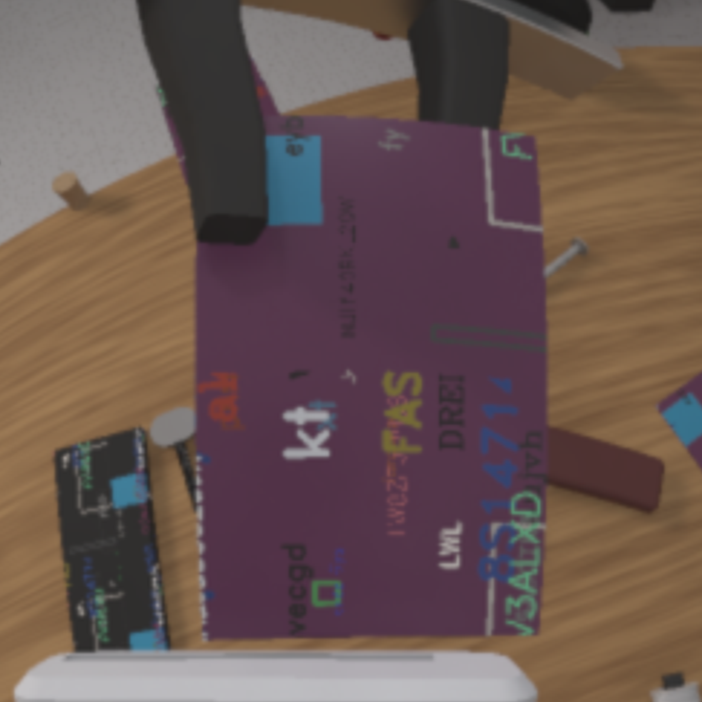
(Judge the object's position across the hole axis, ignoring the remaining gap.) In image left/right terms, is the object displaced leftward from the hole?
No
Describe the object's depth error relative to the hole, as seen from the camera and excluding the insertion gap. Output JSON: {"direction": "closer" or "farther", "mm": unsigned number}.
{"direction": "farther", "mm": 7}
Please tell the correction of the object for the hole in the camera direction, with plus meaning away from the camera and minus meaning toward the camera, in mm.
-7 mm
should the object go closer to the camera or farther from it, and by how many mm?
closer to the camera, 7 mm
